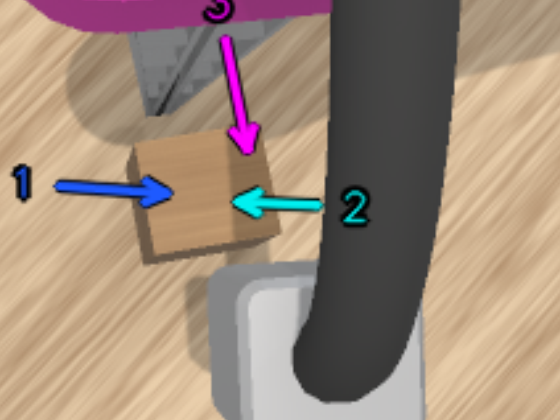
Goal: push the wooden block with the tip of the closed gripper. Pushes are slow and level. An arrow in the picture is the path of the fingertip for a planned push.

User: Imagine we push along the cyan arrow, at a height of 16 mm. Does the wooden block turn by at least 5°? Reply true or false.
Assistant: false
